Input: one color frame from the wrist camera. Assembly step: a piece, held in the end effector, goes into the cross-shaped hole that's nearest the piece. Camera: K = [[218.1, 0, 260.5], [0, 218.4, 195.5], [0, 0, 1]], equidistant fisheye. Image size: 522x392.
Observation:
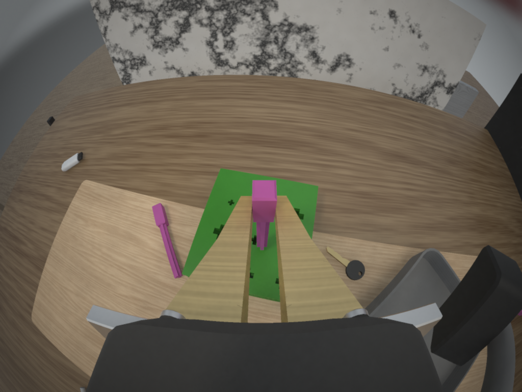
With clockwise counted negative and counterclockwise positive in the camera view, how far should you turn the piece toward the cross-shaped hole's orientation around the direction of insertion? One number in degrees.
-13°
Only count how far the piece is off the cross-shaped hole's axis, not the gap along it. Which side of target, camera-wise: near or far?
Near.
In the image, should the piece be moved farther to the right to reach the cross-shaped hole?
No
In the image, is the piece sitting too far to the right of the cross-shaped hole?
Yes
